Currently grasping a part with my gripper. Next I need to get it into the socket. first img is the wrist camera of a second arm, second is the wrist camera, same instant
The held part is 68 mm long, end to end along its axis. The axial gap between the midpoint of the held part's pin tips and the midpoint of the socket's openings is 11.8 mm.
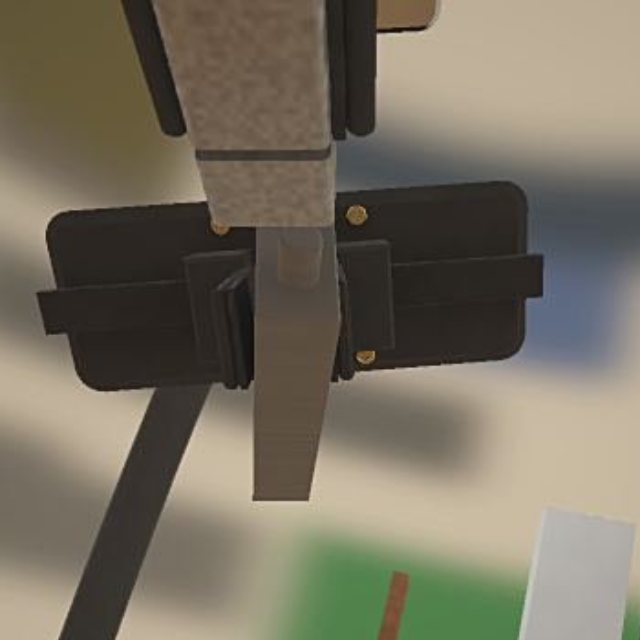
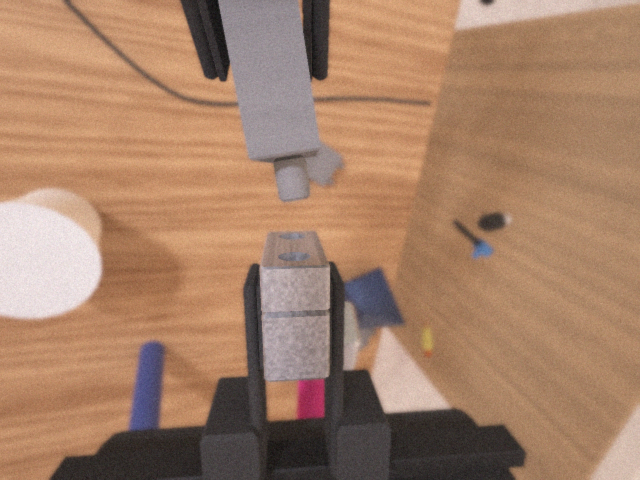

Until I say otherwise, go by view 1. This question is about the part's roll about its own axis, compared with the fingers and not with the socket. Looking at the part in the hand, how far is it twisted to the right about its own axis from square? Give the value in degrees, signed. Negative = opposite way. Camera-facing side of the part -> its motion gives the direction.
-1
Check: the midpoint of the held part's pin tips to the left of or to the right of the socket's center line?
right
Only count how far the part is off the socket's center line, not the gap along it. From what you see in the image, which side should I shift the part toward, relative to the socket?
The left
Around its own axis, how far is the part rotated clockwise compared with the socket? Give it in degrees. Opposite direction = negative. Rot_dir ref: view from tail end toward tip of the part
+4
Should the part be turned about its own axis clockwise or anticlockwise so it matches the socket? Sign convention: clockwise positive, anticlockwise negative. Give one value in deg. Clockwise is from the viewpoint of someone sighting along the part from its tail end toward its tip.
-4
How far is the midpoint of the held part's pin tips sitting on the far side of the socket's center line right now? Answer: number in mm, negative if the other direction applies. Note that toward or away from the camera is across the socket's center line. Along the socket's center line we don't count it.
+3.4
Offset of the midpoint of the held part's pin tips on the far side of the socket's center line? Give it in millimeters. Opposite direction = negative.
+3.4
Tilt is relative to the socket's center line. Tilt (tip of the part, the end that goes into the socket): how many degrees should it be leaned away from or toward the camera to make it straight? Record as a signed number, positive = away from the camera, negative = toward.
-2°
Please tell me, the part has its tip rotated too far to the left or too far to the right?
Too far to the right.
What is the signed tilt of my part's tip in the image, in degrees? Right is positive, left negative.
9°
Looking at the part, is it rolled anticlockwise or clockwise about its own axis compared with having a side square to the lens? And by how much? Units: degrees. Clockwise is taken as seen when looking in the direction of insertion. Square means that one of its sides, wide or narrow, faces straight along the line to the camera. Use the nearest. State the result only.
4 deg clockwise
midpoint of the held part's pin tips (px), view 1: [299, 189]
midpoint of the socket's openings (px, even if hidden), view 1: [281, 133]
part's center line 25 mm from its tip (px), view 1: [290, 309]
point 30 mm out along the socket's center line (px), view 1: [302, 294]
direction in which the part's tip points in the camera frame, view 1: [0.15, -0.51, -0.85]
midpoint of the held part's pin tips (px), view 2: [297, 196]
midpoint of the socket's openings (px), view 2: [293, 245]
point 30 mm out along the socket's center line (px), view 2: [290, 108]
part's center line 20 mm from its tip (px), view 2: [280, 99]
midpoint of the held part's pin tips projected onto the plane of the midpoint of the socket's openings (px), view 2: [298, 249]
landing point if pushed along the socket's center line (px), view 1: [291, 114]
